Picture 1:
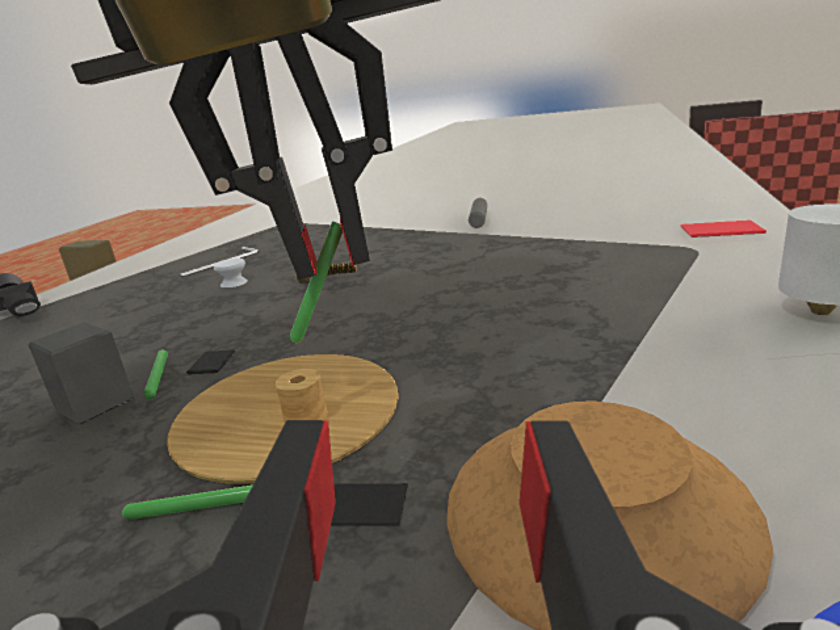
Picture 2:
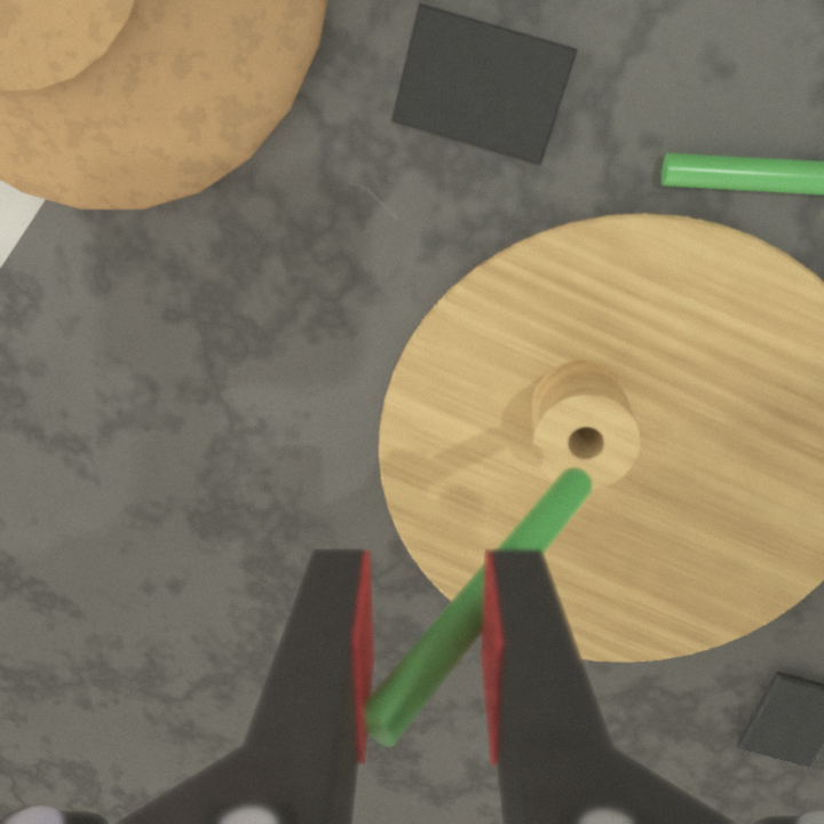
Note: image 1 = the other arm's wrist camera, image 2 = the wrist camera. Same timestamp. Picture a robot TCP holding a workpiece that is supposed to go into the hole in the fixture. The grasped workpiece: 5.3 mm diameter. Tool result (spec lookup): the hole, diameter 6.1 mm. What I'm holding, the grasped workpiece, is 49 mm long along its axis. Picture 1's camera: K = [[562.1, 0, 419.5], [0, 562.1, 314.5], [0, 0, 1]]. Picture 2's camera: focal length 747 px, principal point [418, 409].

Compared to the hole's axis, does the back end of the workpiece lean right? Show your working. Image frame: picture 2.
Tip at [582, 475]
30 mm back along its center line: [472, 609]
If it were straight, that would be at [602, 596]
The difference has a component of 134.4 px left
At about 8.43 px/mm, that's 134.4 / 8.43 = 15.9 mm
Its back end leans asin(15.9 / 30) = 32° that way, so its tip points right
=> no
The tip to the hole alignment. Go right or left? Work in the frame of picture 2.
right
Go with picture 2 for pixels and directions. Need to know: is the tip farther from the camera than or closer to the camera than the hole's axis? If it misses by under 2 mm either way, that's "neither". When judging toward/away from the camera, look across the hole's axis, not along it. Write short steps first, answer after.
Picture 2: tip at [582, 475], hole at [586, 443]
Picture 1: tip at [294, 342], hole at [297, 379]
Let g be the gap along the axis, d the offset away from picture 2's camera, and s the offset to the right in picture 2
s ≈ -1.5 mm
In picture 2 it looks 4.6 mm out along the axis: 0.42 g + 0.91 d + 0.01 s = 4.6
In picture 1 it looks 14.3 mm out along the axis: 0.89 g + 0.45 d - 0.04 s = 14.3
Solving: g = 17.5 mm, d = -3.0 mm
=> closer
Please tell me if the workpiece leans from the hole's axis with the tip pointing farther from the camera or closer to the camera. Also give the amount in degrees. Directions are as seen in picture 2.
7° closer
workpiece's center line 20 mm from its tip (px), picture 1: [312, 294]
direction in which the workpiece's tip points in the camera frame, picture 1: [-0.36, 0.93, 0.07]
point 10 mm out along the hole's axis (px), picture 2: [591, 469]
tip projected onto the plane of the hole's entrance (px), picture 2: [574, 428]
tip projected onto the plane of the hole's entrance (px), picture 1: [302, 381]
